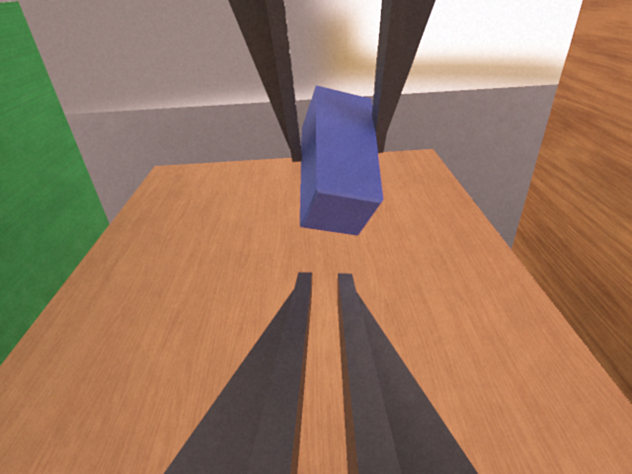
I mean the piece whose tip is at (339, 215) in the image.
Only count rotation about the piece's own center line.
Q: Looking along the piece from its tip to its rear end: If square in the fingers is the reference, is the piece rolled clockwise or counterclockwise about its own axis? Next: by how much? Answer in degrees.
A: Clockwise, 18°
